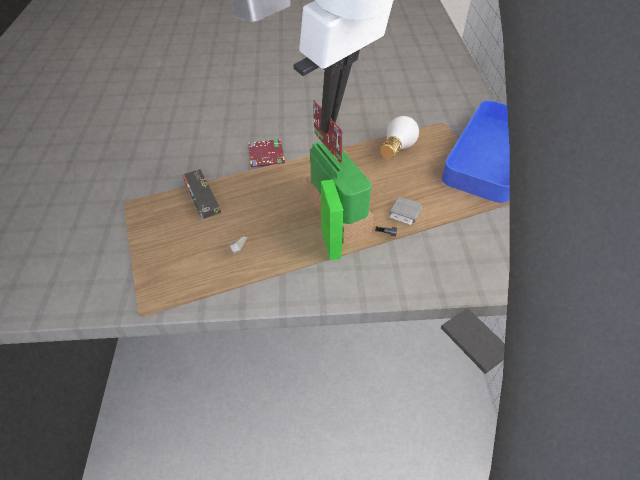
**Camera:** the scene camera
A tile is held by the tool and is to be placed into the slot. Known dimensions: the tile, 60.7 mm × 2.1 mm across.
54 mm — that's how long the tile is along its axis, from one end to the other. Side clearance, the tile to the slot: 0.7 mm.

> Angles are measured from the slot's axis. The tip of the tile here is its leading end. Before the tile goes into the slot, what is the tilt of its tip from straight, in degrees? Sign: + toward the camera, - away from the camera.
-9°

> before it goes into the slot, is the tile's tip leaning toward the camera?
no

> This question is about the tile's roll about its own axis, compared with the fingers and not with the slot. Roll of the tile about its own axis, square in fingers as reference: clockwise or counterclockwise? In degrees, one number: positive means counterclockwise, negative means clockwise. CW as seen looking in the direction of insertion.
-13

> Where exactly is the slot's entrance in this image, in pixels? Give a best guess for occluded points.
(327, 157)

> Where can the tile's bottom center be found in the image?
(327, 147)

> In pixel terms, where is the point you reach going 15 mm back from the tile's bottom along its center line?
(327, 139)

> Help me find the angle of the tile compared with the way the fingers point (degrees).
8

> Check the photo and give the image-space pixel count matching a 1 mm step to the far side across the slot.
0.5

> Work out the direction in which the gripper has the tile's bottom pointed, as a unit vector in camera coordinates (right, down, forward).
[0.03, 0.53, 0.85]

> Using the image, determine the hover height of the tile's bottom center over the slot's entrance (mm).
11.6

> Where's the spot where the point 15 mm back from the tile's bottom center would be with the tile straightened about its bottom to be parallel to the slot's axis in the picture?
(327, 138)

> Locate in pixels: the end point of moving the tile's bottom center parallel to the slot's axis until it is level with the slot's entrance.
(327, 155)
